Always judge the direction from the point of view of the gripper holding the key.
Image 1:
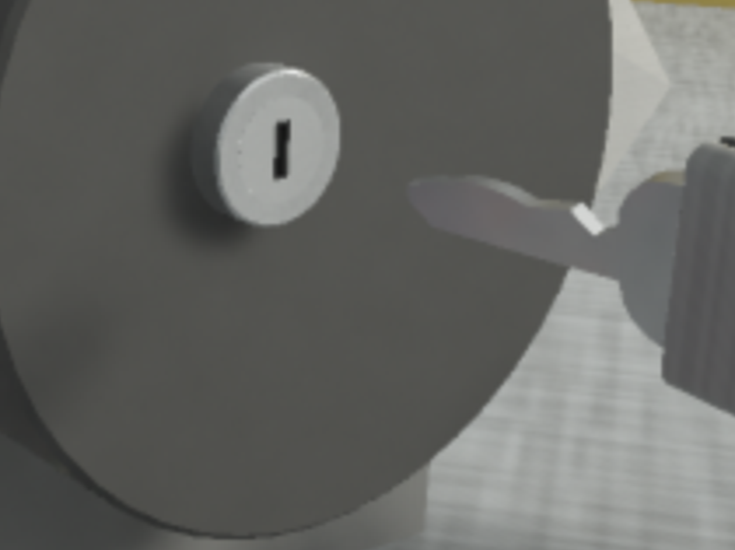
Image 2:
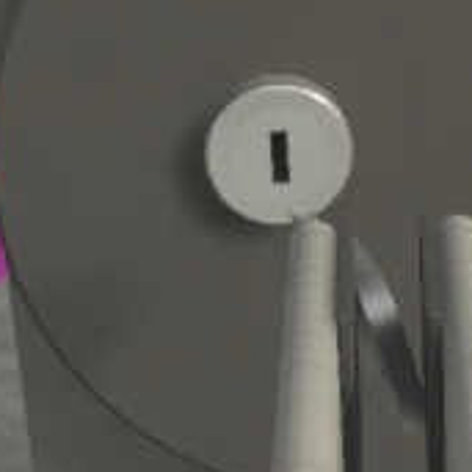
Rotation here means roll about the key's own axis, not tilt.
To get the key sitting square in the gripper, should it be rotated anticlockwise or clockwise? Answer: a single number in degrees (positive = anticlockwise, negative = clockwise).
-15

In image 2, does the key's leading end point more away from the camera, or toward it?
away
